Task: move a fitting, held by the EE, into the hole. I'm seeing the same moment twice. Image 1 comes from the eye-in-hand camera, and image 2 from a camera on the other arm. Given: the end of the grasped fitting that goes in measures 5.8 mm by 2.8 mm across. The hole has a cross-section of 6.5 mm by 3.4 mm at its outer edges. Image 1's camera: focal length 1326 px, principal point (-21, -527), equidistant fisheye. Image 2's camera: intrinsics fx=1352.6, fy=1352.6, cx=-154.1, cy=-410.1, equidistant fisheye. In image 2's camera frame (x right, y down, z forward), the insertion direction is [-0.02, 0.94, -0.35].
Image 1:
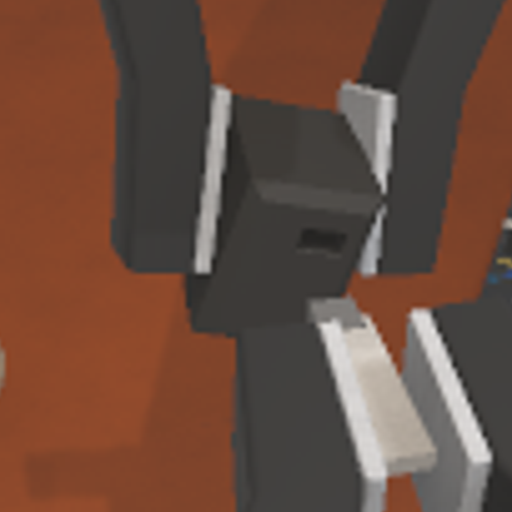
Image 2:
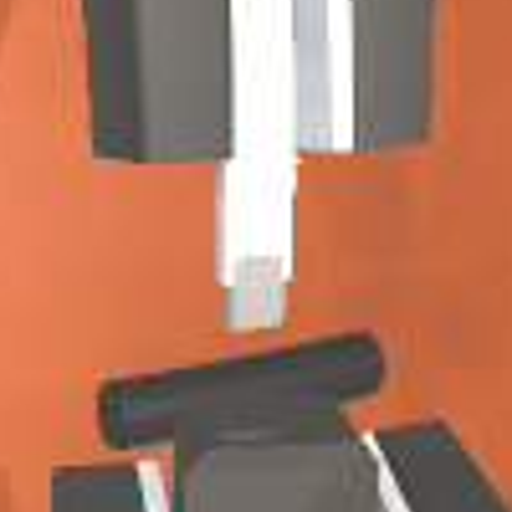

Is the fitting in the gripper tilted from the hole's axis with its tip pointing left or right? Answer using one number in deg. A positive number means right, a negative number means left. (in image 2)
-0.4
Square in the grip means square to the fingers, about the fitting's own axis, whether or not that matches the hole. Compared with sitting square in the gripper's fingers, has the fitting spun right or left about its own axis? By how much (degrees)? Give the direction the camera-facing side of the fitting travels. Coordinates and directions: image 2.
Unclear from this view: somewhere between 14.0° left and 18.0° right. I'd look again from closer, or from another side.
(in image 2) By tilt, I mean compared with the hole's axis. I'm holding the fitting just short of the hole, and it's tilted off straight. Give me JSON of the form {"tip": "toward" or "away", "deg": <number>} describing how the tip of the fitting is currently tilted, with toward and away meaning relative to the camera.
{"tip": "away", "deg": 5.9}
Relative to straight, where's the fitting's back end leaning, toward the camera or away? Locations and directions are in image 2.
It's leaning toward the camera.
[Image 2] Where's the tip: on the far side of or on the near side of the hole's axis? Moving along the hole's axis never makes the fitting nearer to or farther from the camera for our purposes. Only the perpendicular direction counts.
Far side
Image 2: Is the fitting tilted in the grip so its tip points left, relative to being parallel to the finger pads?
No
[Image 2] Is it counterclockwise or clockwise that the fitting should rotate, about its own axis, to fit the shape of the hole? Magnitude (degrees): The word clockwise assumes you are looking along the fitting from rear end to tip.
Unclear from this view: somewhere between 33.0° clockwise and 0.0°. A closer look or another angle would help.
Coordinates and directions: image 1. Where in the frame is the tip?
(329, 307)
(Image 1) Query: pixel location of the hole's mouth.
(322, 242)
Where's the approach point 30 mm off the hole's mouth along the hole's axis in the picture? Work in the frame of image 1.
(365, 369)
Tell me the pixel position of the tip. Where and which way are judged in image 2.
(253, 325)
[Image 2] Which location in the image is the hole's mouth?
(251, 434)
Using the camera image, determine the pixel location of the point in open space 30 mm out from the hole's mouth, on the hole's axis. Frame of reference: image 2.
(256, 168)
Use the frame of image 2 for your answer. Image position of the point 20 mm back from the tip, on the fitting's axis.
(256, 150)
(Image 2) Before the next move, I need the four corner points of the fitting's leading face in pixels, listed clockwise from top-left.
(223, 325), (272, 319), (282, 325), (232, 332)
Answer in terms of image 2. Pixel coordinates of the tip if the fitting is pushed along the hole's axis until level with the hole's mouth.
(249, 427)
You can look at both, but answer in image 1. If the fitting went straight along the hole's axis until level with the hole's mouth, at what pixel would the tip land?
(314, 259)
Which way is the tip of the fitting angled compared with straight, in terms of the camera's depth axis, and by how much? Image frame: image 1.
Away from the camera, 4.9°
